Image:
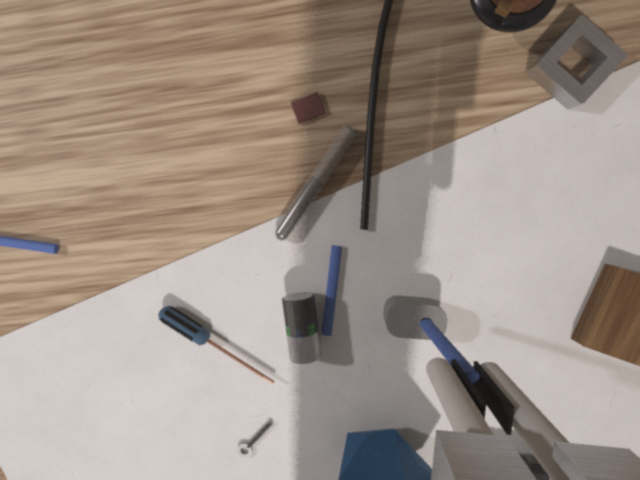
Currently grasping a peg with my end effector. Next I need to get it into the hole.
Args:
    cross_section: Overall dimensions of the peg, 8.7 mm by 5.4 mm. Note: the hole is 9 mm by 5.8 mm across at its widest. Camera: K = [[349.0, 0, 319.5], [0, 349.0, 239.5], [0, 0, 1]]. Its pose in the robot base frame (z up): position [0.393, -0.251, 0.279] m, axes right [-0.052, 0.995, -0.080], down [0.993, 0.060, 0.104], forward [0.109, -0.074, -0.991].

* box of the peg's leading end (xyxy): [419, 318, 431, 327]
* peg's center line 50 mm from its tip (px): [452, 355]
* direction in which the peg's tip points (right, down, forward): [0.01, -0.11, 0.99]
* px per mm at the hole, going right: 1.4
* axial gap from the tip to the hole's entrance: 22 mm
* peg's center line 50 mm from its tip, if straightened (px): [445, 354]
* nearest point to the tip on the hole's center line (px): [433, 332]
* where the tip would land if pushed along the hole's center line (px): [418, 312]
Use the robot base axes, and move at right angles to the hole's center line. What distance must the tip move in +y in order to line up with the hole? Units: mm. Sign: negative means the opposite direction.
6
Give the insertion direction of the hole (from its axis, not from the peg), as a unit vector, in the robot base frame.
[0.00, 0.00, -1.00]
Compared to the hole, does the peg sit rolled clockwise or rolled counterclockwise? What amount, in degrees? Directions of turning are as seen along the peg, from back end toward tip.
counterclockwise, 18°
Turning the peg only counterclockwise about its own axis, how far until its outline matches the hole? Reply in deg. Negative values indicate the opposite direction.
-18
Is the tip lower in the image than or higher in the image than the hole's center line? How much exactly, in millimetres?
higher, 7 mm
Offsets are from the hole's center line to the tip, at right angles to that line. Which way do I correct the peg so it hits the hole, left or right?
right
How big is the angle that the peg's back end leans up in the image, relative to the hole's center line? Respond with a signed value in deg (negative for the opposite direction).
0
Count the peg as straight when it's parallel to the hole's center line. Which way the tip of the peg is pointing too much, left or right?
It points too much to the left.
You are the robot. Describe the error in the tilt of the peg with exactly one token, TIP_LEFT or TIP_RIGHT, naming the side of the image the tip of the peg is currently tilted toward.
TIP_LEFT
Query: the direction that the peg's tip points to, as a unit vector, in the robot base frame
[0.00, -0.07, -1.00]
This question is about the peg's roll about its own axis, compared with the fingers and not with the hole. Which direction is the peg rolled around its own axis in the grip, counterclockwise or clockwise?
counterclockwise
